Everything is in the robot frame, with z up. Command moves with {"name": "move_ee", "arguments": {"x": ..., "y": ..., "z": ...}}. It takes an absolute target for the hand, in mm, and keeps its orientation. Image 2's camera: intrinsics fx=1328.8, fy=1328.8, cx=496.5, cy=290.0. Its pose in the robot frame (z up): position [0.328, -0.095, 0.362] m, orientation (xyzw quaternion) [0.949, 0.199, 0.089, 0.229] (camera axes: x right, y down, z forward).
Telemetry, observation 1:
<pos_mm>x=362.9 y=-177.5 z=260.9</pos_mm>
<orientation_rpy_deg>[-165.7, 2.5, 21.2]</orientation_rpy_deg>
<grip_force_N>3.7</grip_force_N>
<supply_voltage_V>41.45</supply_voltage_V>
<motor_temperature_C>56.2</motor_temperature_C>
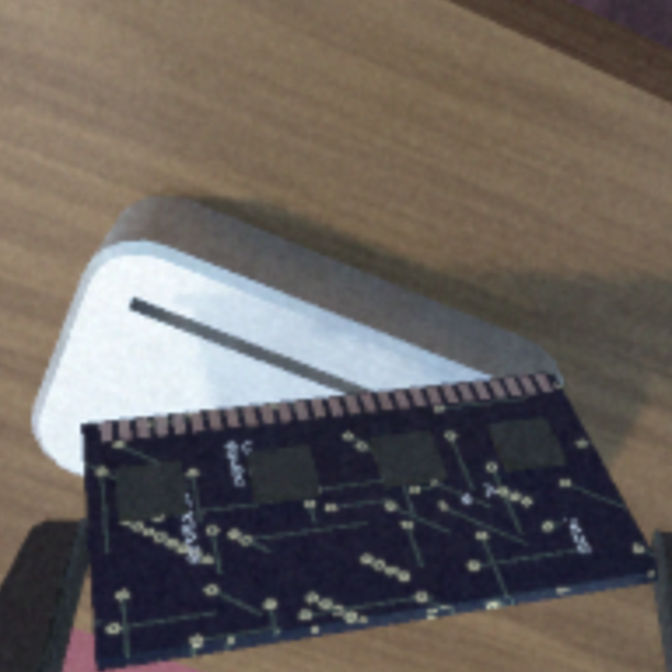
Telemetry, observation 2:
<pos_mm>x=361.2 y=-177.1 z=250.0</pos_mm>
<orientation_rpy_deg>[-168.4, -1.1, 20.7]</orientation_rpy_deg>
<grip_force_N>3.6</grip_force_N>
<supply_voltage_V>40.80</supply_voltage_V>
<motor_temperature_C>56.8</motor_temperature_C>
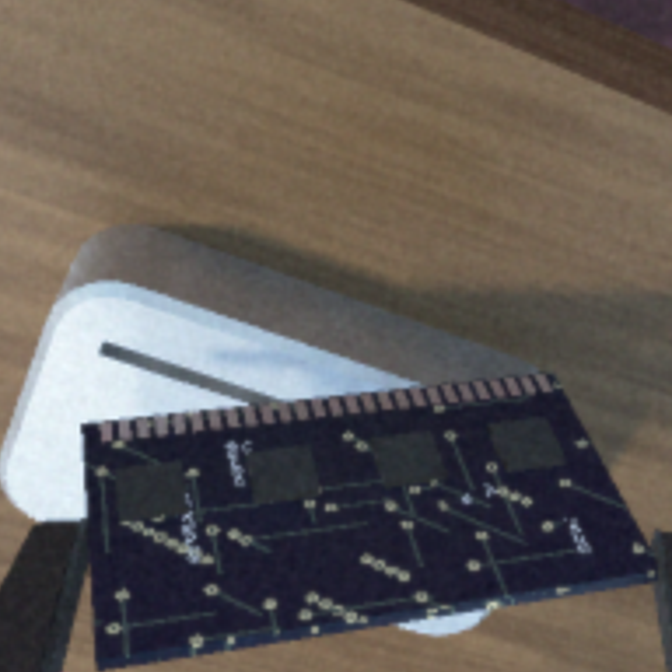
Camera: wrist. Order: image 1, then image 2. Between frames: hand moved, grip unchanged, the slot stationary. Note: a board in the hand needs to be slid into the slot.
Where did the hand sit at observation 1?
x=362.9 y=-177.5 z=260.9
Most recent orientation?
[-168.4, -1.1, 20.7]
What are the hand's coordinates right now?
x=361.2 y=-177.1 z=250.0
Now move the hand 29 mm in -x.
{"name": "move_ee", "arguments": {"x": 332.2, "y": -177.1, "z": 250.0}}
